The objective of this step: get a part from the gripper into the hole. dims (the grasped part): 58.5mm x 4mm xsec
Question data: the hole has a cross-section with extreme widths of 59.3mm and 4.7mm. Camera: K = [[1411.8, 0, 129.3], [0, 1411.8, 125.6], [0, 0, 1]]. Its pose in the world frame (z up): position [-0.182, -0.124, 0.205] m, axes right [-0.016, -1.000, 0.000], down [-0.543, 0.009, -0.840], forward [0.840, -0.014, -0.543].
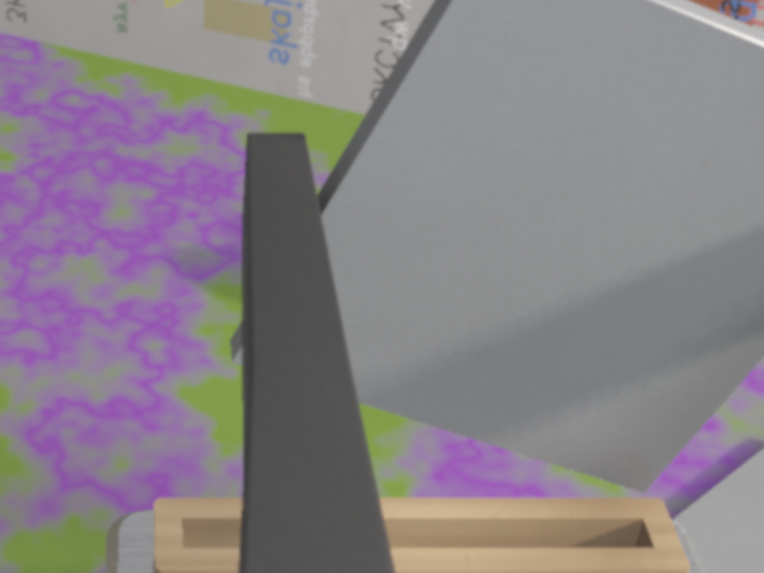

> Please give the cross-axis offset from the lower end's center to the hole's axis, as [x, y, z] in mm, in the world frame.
[-6.6, 3.0, 0.0]
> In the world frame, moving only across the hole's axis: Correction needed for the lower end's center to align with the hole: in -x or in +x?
-x
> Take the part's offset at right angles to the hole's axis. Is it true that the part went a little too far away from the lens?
Yes
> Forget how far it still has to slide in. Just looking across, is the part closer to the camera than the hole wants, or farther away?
farther away
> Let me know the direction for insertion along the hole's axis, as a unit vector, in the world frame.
[0.00, 0.00, -1.00]
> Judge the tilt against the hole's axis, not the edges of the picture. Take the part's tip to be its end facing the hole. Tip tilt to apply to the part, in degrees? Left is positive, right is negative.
-22°
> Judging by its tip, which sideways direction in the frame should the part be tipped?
Right
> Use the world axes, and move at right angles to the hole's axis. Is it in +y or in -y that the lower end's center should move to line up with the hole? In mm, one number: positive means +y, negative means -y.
3.0
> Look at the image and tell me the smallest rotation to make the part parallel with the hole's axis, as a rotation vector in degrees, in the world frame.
[-23, 0, 0]
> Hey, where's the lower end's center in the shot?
(441, 419)
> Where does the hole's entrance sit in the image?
(415, 533)
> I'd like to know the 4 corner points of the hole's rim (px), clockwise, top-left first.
(181, 518), (643, 518), (654, 547), (182, 547)
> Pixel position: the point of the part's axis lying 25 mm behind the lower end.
(547, 276)
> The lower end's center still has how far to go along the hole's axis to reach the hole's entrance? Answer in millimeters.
13.3 mm
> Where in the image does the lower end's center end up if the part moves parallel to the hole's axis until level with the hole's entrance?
(429, 493)
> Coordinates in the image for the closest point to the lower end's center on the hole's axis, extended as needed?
(427, 458)
